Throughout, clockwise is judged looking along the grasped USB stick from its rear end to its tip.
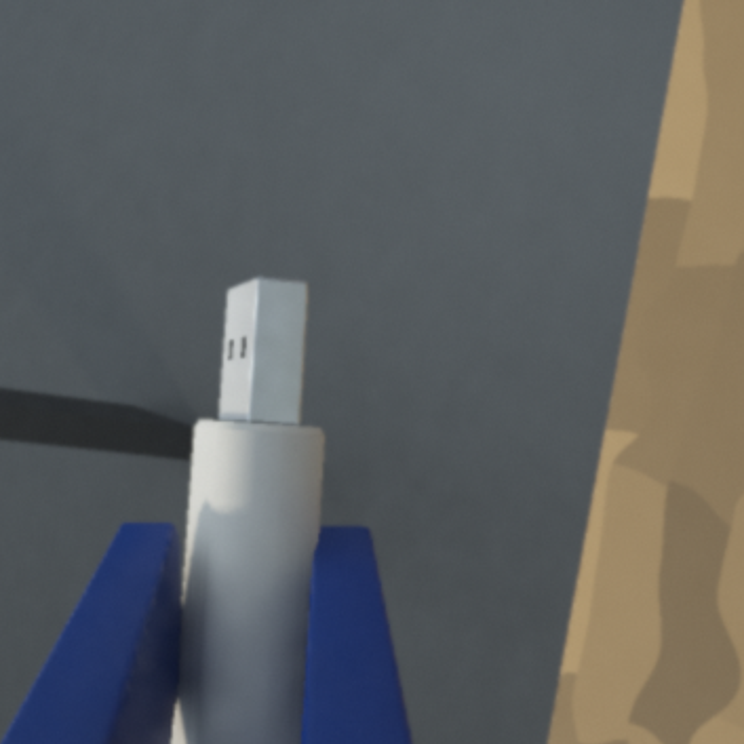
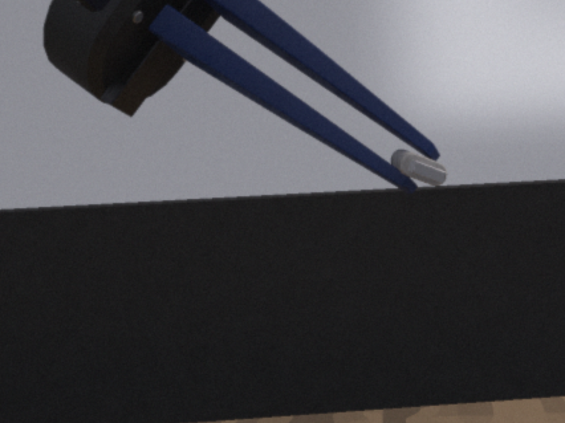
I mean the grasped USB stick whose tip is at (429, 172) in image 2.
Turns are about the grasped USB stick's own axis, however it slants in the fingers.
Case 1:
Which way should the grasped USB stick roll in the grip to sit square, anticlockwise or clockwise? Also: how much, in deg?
anticlockwise, 16 degrees
